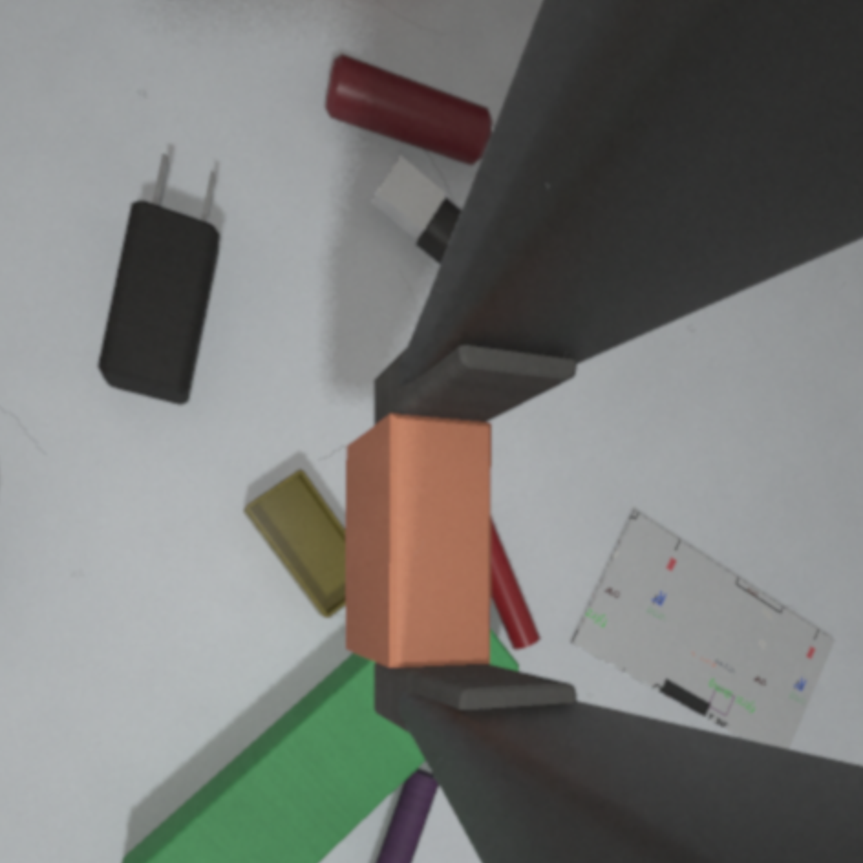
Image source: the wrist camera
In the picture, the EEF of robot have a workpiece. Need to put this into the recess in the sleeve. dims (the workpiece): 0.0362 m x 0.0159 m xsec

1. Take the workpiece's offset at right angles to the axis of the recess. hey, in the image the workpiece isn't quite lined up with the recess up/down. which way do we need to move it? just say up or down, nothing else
up
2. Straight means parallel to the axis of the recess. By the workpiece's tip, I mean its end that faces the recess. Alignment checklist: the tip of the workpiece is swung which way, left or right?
left
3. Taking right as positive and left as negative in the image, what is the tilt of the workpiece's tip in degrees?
-2°
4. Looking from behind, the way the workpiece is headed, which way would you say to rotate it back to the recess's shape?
Counterclockwise.
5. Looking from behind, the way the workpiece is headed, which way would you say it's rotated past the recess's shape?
Clockwise.
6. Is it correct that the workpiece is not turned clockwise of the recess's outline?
No
